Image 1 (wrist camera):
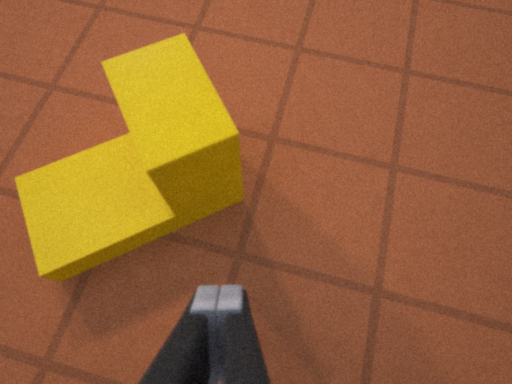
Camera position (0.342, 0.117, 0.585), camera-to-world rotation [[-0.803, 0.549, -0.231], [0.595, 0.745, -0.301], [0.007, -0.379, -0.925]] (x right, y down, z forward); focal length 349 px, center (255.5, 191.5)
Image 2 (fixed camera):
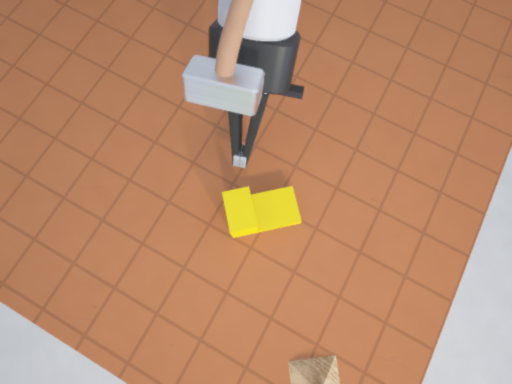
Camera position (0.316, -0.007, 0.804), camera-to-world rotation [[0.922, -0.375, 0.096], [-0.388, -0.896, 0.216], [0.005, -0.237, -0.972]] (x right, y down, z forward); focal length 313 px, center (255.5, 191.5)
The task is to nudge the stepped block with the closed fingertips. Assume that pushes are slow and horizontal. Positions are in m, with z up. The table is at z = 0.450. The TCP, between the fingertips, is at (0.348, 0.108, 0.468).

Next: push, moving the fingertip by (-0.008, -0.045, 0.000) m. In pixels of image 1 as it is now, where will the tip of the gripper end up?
(169, 198)

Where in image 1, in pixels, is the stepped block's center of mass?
(154, 162)

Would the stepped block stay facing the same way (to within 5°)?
Yes.
